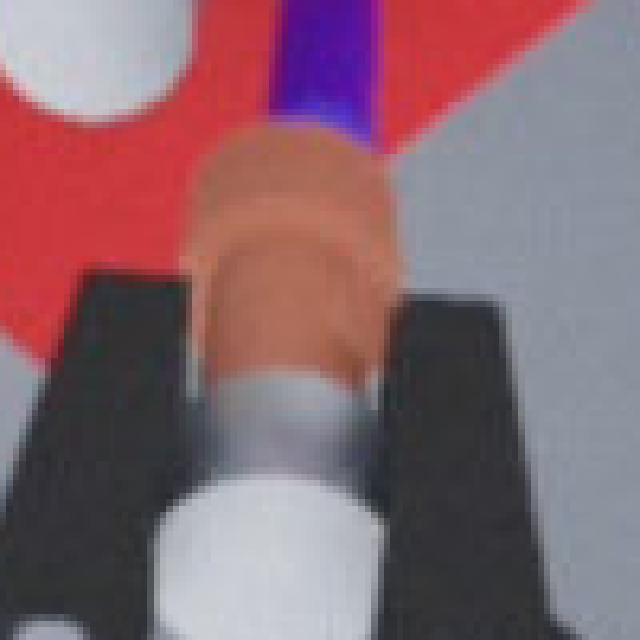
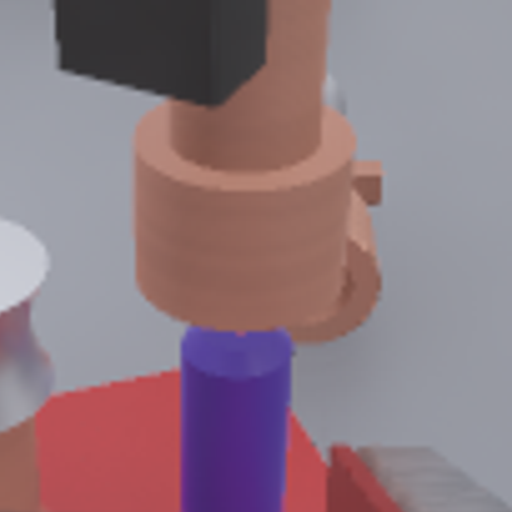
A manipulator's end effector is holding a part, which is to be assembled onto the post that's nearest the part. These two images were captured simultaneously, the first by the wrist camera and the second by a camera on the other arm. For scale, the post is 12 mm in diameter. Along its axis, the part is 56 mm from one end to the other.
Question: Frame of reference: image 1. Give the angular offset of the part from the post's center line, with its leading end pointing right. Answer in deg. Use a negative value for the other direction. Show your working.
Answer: Leading end at (290, 209)
50 mm back along its center line: (275, 528)
If it were straight, that would be at (262, 526)
The difference has a component of 13.1 px right
At about 12.65 px/mm, that's 13.1 / 12.65 = 1.0 mm
Its back end leans asin(1.0 / 50) = 1° that way, so its leading end points left
Answer: -1
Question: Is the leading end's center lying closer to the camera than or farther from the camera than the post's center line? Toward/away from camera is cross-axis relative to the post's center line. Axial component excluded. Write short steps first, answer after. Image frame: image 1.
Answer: Image 1: leading end at (290, 209), post at (316, 160)
Image 2: leading end at (238, 275), post at (237, 329)
Let g be the gap along the axis, d the offset away from image 1's camera, and s the offset to the right in image 1
s ≈ -2.2 mm
In image 1 it looks 5.1 mm out along the axis: 0.48 g + 0.88 d + 0.01 s = 5.1
In image 2 it looks 5.5 mm out along the axis: 0.81 g - 0.25 d + 0.53 s = 5.5
Solving: g = 8.6 mm, d = 1.1 mm
Answer: Farther
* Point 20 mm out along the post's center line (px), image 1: (309, 261)
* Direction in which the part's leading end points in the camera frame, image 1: [0.03, -0.48, 0.88]
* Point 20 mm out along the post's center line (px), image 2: (241, 165)
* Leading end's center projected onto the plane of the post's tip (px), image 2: (236, 342)
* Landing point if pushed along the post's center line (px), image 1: (294, 167)
